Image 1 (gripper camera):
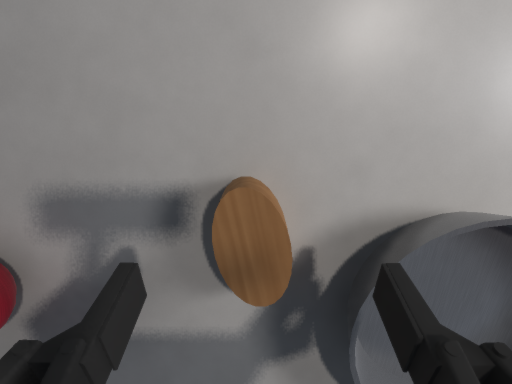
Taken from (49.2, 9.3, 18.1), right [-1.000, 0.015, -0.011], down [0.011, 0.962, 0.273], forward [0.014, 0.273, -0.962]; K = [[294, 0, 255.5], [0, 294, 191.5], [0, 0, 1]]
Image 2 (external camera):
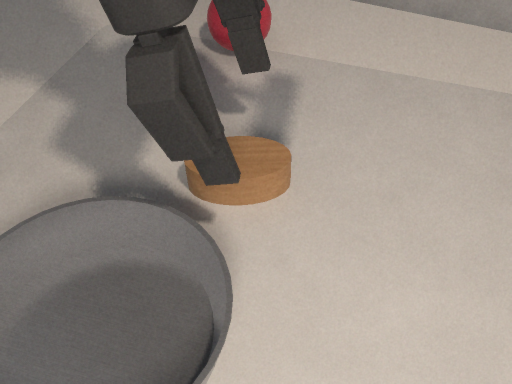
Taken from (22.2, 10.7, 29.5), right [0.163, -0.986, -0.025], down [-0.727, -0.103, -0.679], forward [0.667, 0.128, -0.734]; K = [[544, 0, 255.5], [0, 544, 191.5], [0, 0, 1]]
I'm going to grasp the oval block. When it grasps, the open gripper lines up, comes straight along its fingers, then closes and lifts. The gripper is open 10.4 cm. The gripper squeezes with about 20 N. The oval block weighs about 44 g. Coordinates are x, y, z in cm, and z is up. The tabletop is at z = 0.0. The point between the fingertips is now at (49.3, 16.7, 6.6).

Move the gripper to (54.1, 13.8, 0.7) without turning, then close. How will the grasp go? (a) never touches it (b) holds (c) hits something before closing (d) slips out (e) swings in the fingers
c
